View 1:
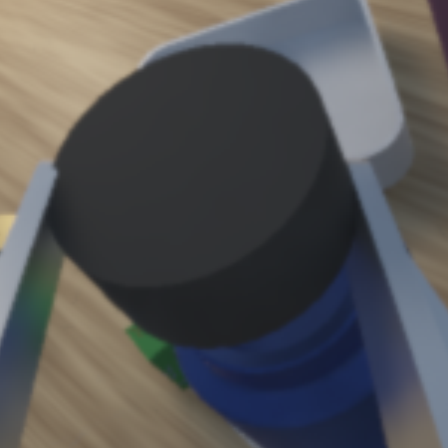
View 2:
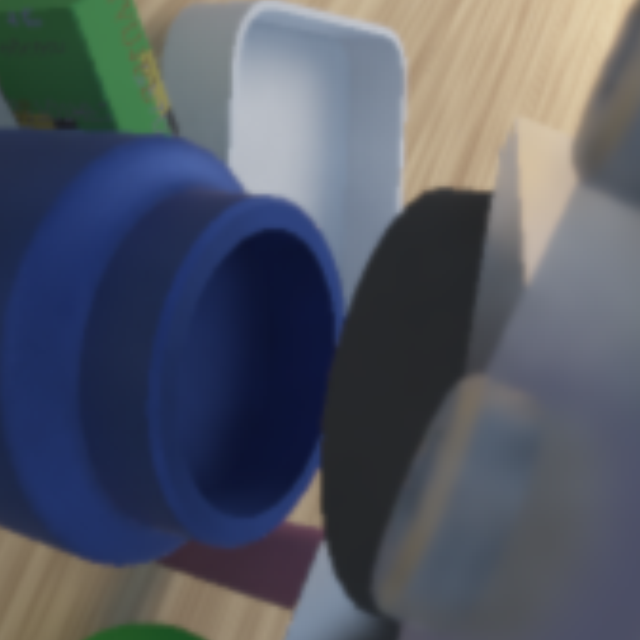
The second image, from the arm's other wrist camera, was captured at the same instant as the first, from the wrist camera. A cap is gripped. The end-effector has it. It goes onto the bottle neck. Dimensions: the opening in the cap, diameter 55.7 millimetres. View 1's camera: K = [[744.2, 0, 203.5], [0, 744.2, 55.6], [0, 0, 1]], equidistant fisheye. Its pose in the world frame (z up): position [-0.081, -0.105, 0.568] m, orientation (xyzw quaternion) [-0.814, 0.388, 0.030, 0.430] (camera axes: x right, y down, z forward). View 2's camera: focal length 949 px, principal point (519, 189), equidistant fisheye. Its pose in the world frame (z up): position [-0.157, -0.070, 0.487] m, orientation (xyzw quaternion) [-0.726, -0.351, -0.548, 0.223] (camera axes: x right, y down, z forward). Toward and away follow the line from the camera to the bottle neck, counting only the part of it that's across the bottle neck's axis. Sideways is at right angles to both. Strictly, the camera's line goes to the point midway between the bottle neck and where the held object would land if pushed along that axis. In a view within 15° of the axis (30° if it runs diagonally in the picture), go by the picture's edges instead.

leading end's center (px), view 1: (226, 226)
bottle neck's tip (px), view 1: (267, 271)
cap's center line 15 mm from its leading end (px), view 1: (202, 189)
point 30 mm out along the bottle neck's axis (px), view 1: (223, 208)
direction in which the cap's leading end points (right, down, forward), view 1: [0.36, 0.69, 0.63]
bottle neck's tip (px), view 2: (266, 374)
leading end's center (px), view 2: (423, 404)
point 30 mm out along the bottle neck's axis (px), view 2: (449, 404)
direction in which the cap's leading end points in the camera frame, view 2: [-0.95, -0.09, 0.29]
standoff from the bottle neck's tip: 27.4 mm
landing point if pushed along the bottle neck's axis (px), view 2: (255, 375)
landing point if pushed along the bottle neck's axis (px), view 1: (266, 282)
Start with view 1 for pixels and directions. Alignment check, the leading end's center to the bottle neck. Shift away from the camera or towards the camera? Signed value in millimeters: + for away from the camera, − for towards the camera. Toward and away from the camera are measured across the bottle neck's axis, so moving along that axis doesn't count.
2.6
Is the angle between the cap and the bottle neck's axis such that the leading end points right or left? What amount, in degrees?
1.4 deg left
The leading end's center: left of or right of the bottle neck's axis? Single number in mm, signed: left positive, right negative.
1.8
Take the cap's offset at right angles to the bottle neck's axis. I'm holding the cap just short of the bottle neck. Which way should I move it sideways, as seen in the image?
Right.
